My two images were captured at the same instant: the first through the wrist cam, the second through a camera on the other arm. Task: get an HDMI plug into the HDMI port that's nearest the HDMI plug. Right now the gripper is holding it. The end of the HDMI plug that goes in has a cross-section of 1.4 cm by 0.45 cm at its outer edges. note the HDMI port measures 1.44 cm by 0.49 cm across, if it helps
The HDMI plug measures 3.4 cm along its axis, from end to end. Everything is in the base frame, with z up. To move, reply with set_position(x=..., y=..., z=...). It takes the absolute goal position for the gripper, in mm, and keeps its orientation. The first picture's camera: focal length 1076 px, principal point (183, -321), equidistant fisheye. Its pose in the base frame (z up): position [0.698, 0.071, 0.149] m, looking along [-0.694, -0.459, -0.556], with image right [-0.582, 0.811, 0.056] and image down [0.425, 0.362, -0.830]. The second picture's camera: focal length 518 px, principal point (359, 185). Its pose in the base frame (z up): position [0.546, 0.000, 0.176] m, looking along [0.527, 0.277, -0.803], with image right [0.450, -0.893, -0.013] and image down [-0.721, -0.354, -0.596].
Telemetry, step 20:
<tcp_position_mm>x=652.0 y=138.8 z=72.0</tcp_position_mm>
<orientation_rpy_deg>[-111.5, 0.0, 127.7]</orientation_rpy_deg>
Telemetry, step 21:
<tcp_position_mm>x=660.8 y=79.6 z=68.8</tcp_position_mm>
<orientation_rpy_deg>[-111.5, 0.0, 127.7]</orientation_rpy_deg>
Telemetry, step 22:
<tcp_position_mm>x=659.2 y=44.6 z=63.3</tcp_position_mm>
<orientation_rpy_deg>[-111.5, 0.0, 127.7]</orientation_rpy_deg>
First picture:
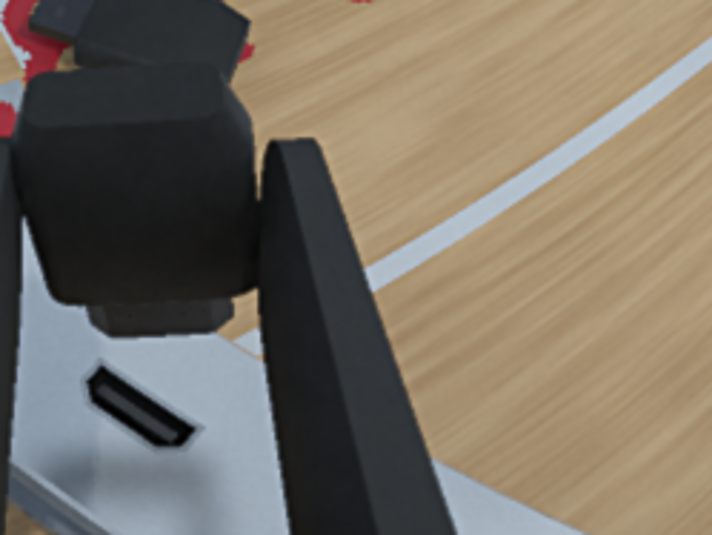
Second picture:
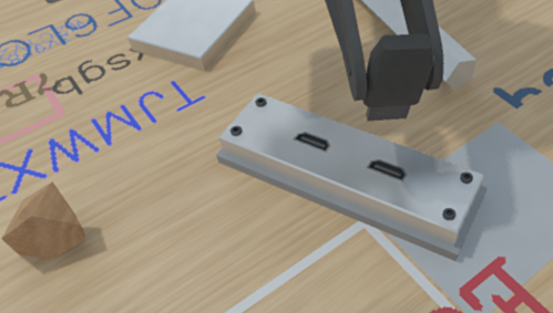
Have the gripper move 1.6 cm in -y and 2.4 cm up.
set_position(x=659.2, y=28.6, z=87.3)
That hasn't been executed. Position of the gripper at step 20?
x=652.0 y=138.8 z=72.0
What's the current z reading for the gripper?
63.3 mm
